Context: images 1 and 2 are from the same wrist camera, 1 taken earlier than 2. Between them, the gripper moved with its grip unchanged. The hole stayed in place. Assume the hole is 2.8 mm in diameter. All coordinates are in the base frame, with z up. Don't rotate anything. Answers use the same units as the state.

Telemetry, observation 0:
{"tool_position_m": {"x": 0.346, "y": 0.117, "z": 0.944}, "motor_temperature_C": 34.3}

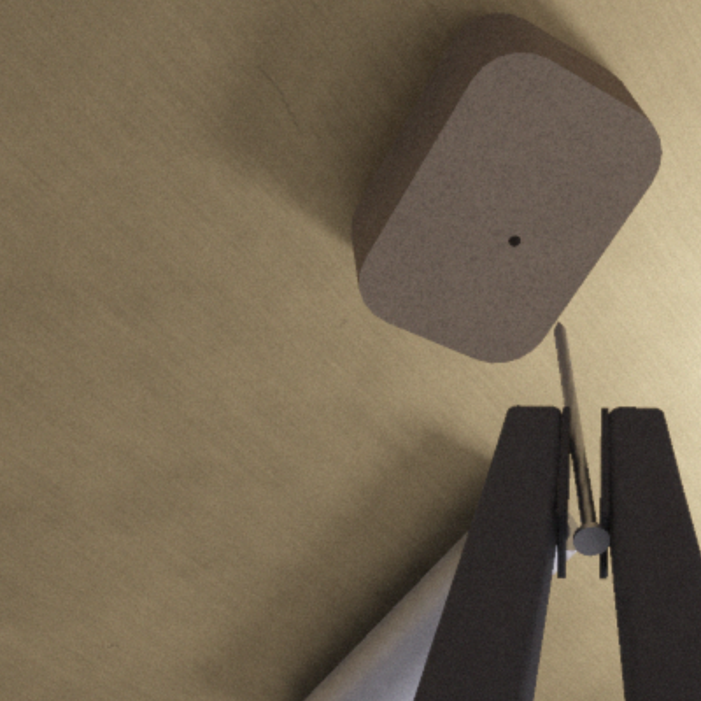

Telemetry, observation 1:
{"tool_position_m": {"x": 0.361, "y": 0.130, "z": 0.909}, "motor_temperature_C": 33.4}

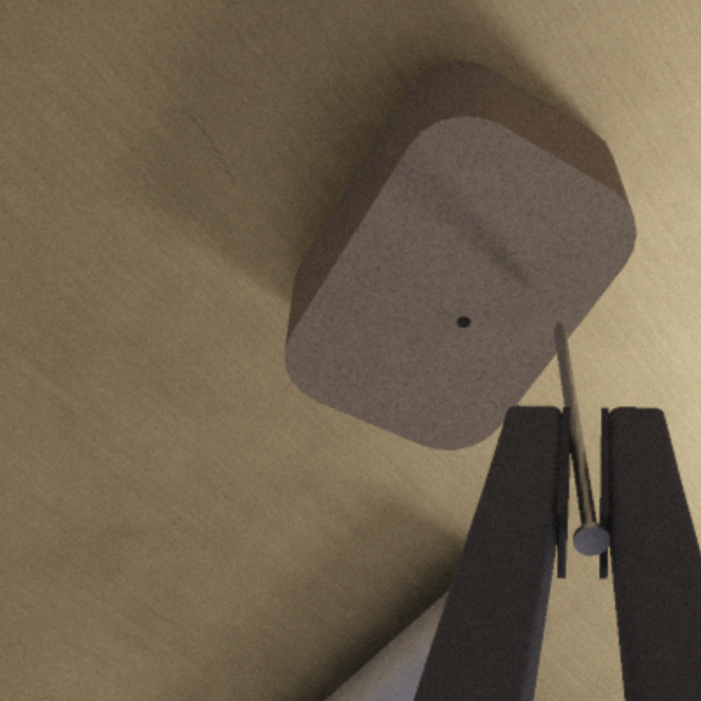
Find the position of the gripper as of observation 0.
{"x": 0.346, "y": 0.117, "z": 0.944}
